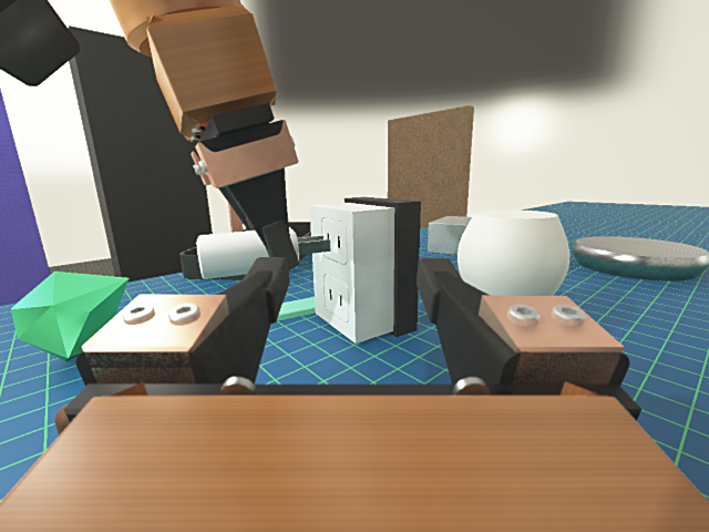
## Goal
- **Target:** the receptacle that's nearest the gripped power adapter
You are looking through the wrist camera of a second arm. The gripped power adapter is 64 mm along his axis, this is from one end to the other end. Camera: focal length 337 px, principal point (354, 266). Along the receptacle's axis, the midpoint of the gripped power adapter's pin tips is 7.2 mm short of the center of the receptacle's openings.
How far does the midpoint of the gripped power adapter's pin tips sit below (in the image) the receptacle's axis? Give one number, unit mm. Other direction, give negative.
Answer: 0.9
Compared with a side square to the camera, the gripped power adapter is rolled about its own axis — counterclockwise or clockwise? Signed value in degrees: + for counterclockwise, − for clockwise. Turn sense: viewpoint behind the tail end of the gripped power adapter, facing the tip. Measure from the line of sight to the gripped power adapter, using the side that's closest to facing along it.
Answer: -12
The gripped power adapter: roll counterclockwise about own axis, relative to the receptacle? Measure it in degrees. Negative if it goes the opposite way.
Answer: 0
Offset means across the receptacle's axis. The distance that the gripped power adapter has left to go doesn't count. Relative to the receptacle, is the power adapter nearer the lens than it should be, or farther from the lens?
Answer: Nearer
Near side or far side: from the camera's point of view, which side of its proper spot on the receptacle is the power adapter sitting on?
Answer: Near side
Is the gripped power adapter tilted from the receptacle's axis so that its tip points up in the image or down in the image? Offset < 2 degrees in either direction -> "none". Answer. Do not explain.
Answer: none
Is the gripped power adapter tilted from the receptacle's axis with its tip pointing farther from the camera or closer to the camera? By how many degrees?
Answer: 11 degrees closer
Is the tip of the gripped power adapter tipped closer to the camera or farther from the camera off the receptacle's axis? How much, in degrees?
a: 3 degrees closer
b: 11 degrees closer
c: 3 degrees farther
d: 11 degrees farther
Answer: b
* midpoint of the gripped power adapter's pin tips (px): (327, 243)
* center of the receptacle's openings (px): (333, 240)
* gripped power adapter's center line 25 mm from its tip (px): (281, 248)
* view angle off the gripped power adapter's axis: 75 degrees
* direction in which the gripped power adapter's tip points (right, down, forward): [0.94, -0.13, 0.33]
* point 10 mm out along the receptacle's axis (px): (317, 242)
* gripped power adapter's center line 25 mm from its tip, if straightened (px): (283, 248)
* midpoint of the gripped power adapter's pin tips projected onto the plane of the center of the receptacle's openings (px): (338, 241)
